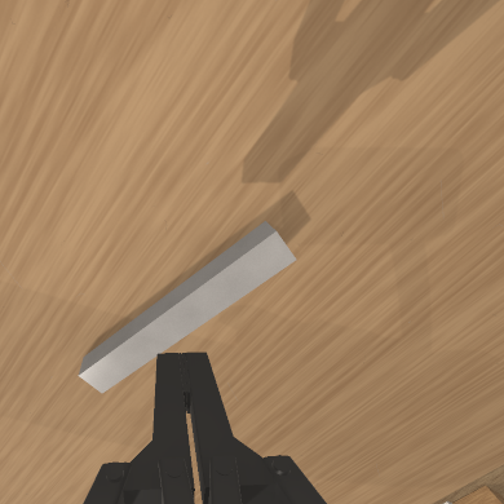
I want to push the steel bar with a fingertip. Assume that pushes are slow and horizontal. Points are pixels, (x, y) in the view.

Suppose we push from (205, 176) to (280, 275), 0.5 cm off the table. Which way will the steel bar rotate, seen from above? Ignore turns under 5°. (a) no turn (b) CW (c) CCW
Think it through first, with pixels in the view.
In the view, it goes mostly down.
The center of mass is at (177, 314).
The push's line passes right of the center of mass.
Pushing down, right of the center of mass, turns it clockwise.
Answer: b
